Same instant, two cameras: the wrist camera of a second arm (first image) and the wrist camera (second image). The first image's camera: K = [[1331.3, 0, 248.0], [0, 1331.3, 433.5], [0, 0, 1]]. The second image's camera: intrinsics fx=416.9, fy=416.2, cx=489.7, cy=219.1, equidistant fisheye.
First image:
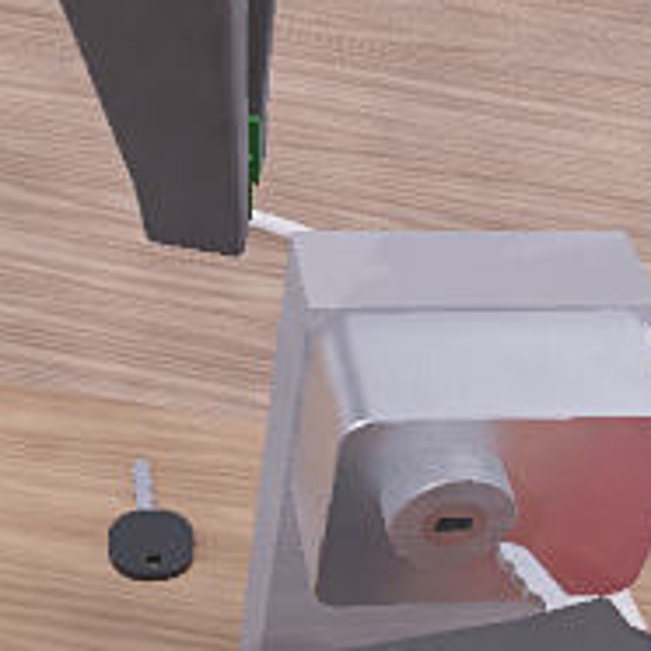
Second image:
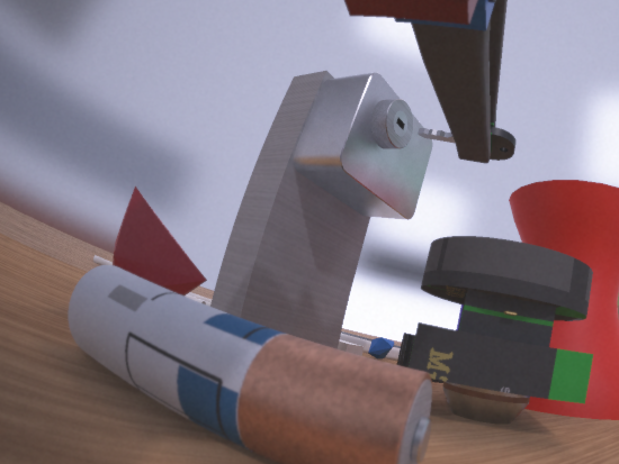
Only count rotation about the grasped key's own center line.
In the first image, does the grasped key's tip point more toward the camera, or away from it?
Away
